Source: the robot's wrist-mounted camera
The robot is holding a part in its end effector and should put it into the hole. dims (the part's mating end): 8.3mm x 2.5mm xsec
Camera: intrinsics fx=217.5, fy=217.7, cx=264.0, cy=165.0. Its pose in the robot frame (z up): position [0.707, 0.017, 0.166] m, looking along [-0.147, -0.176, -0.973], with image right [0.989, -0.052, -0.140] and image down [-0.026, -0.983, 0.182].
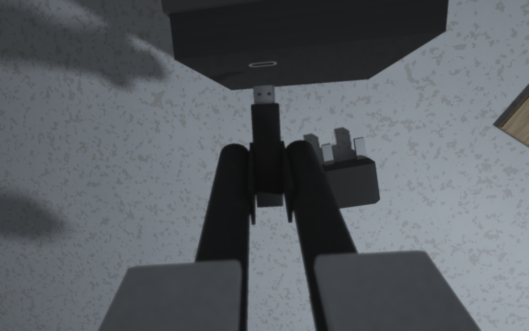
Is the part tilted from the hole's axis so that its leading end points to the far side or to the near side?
far side

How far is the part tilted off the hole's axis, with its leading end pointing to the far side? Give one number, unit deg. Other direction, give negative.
5.8

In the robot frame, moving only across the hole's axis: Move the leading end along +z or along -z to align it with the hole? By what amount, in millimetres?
-z, 0.3 mm

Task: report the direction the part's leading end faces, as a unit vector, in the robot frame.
[-0.02, 0.99, -0.10]

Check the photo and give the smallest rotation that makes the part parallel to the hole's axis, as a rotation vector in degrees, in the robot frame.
[6, 0, -1]

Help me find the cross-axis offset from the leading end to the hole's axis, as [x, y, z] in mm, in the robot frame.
[0.0, 0.0, -0.3]
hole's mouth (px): (262, 64)
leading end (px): (263, 86)
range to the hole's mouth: 9.0 cm
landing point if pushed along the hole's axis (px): (262, 64)
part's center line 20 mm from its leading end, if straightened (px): (266, 138)
